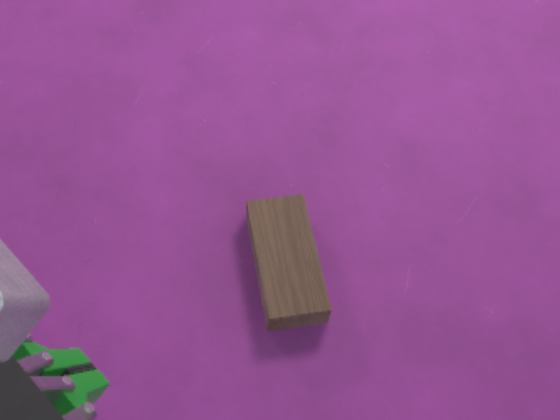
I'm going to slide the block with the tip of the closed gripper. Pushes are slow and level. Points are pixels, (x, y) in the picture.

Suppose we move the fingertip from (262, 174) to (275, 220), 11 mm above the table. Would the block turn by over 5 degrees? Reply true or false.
false
